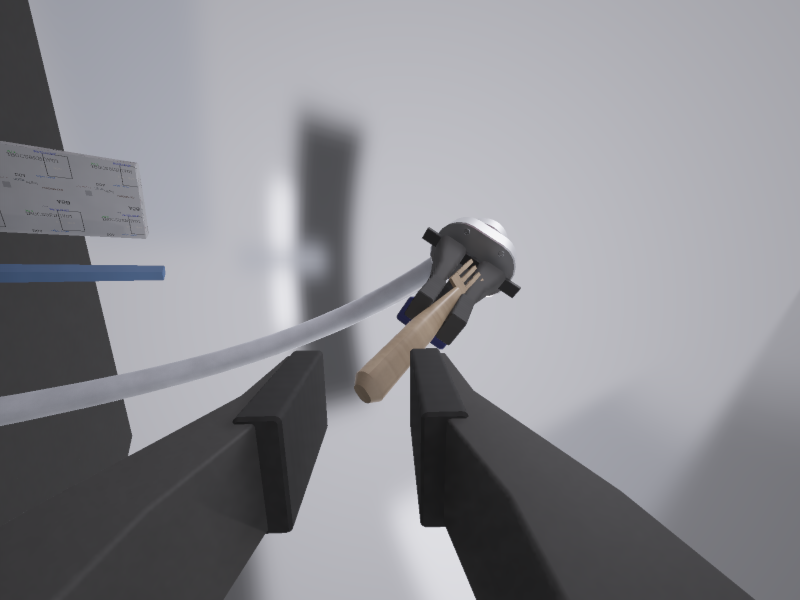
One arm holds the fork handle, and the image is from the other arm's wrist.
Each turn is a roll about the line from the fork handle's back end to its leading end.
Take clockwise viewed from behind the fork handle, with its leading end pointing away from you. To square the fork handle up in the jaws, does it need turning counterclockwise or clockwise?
Clockwise
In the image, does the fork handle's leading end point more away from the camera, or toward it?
Toward
